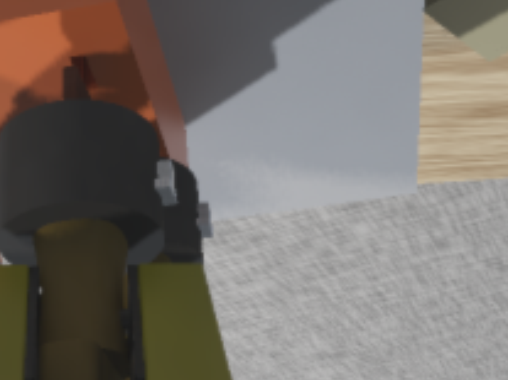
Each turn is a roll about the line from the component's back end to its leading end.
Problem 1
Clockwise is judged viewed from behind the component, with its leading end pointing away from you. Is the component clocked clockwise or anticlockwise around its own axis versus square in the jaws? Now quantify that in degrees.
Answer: anticlockwise, 14.6°
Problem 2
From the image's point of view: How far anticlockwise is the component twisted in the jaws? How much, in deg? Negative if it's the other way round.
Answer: 14.6
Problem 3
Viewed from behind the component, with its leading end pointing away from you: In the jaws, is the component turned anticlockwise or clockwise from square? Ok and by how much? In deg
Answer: anticlockwise, 14.6°
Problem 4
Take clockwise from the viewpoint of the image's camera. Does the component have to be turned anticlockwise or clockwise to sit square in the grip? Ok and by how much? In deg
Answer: clockwise, 14.6°
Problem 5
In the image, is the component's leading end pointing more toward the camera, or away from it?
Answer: away
